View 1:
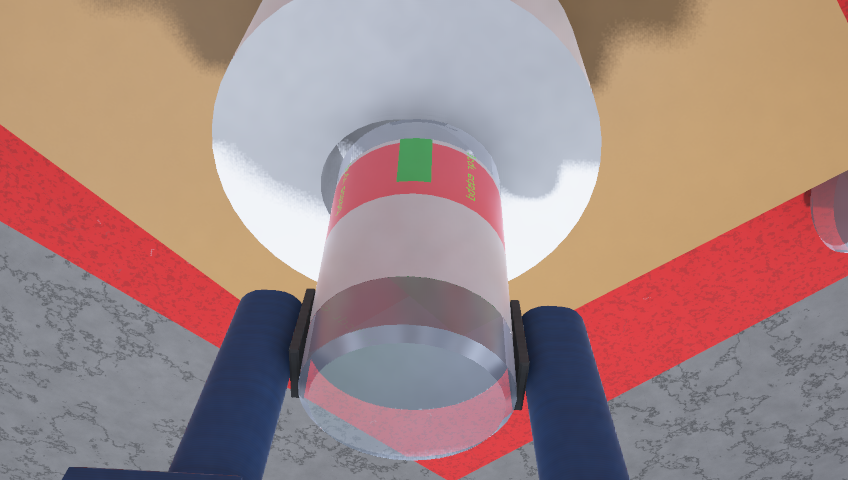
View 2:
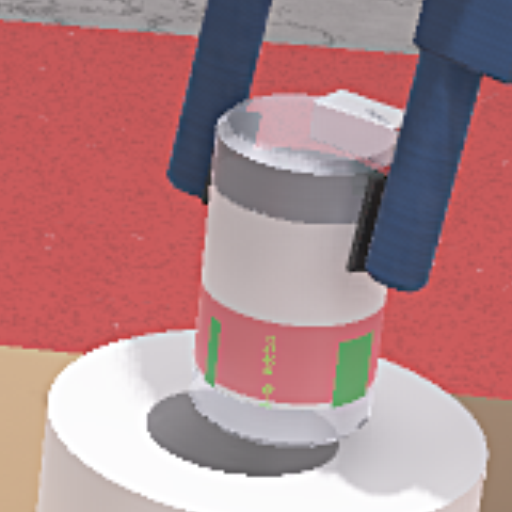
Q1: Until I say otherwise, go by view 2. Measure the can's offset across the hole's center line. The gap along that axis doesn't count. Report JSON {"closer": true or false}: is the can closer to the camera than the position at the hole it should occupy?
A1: {"closer": false}
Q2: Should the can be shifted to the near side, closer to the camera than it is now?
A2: Yes
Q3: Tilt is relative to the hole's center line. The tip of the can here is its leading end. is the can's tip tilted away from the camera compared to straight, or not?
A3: yes
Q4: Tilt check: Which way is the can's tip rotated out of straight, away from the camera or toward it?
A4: The tip is rotated 2° away from the camera.
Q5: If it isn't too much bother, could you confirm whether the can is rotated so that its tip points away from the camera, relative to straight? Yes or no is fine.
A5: Yes
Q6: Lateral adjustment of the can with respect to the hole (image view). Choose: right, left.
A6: Left
